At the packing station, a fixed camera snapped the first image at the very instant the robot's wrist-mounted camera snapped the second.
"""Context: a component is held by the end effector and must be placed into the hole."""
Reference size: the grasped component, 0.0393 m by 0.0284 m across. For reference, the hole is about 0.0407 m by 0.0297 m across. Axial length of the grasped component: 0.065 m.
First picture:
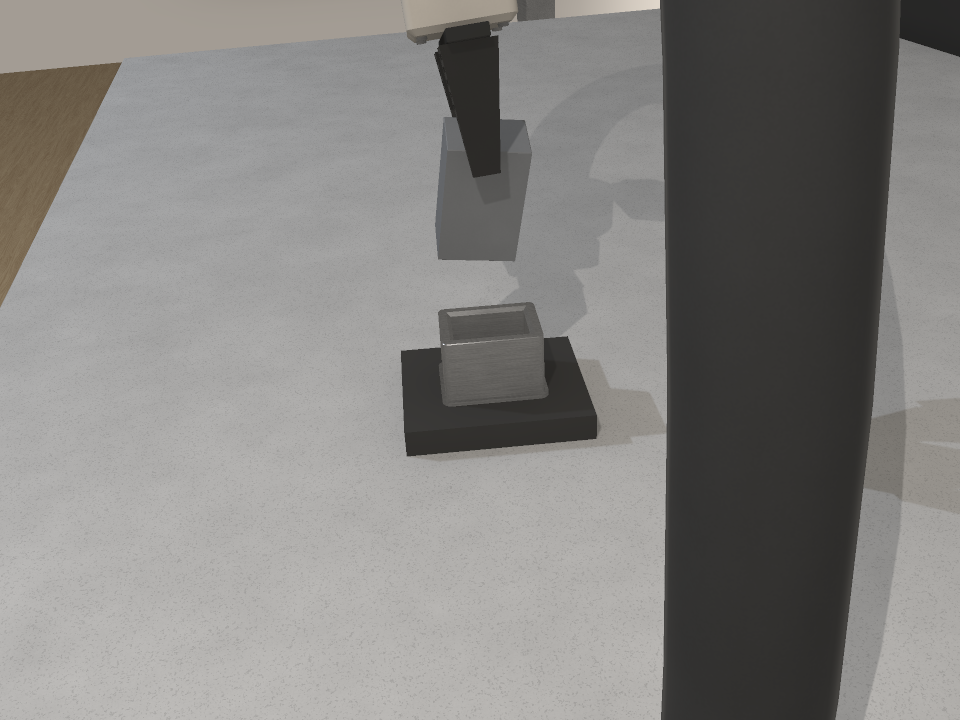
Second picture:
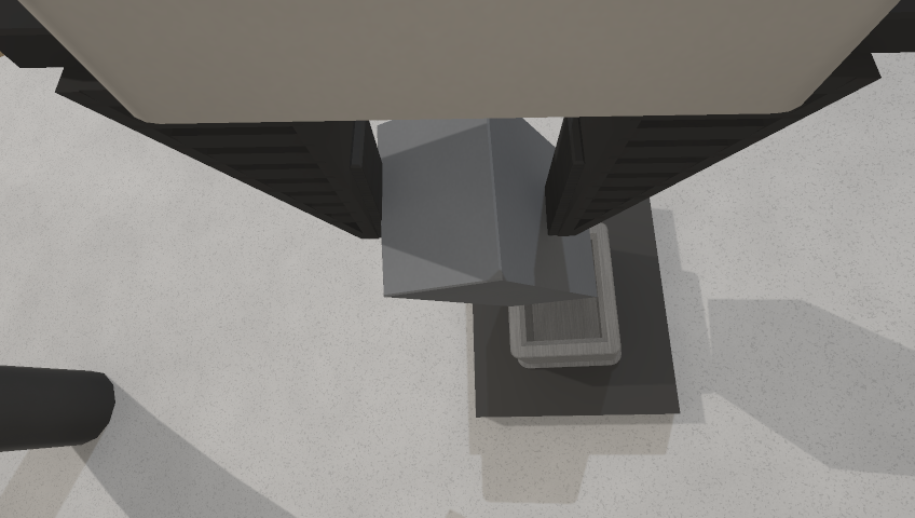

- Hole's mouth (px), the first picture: [489, 322]
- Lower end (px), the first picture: [474, 243]
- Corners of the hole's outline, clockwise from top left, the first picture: [450, 313], [523, 307], [530, 331], [453, 338]
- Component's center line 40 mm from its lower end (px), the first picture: [482, 178]
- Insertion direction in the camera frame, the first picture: [0.05, 0.87, 0.49]
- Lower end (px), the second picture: [546, 240]
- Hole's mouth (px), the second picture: [559, 288]
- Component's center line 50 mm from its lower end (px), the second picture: [468, 209]
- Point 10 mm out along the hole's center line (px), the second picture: [557, 283]
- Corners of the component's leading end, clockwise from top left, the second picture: [501, 191], [583, 172], [597, 297], [511, 306]
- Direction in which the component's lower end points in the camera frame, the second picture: [0.51, 0.12, 0.85]
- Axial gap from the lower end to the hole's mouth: 46.8 mm
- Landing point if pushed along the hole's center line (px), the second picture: [556, 275]
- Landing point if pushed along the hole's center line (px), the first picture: [479, 324]
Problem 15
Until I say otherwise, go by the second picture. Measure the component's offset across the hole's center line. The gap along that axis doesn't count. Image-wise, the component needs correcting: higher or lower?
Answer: Lower
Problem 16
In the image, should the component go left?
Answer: No
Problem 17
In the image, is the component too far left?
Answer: Yes
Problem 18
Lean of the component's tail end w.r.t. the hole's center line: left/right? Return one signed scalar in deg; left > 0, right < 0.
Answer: 16.5
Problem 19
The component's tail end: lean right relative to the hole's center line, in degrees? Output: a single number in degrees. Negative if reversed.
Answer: -16.5
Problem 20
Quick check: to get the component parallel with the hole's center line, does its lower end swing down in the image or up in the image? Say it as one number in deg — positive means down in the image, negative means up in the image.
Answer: 7.2
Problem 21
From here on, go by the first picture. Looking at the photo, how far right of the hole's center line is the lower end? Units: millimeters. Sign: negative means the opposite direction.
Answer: -5.6
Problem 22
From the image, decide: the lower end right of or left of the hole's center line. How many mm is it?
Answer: Left, 5.6 mm
